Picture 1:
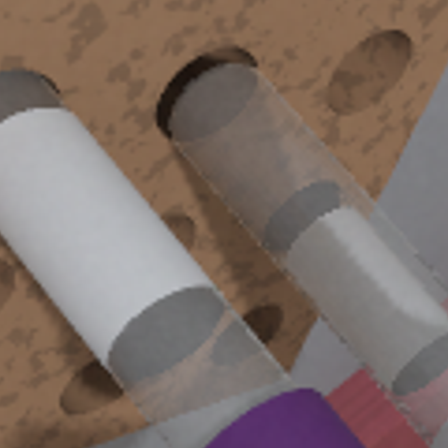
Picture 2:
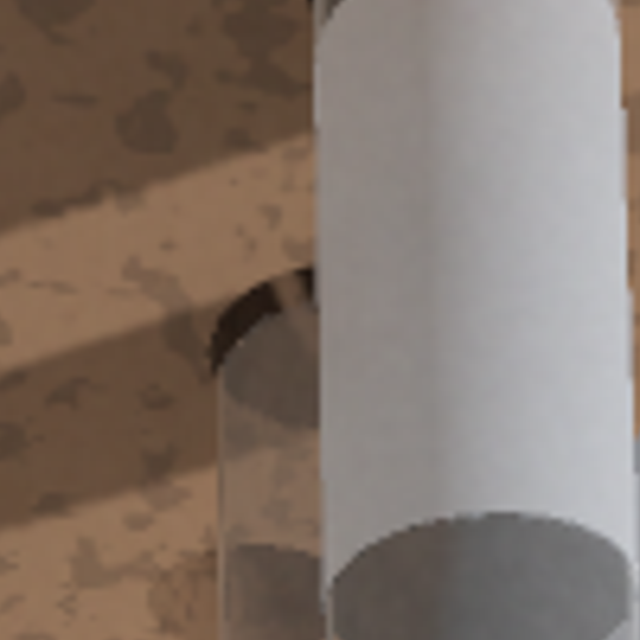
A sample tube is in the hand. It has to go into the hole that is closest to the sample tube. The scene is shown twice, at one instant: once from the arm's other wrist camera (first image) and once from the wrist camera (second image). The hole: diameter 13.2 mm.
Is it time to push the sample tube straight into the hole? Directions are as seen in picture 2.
Yes. It's lined up and straight, so slide it straight in.
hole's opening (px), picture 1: [208, 95]
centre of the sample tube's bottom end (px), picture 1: [214, 103]
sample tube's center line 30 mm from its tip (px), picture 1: [382, 299]
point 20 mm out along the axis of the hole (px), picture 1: [317, 223]
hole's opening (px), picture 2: [335, 350]
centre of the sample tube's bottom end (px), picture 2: [333, 372]
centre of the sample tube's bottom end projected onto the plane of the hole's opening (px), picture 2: [333, 350]
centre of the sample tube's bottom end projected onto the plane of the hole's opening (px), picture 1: [207, 96]
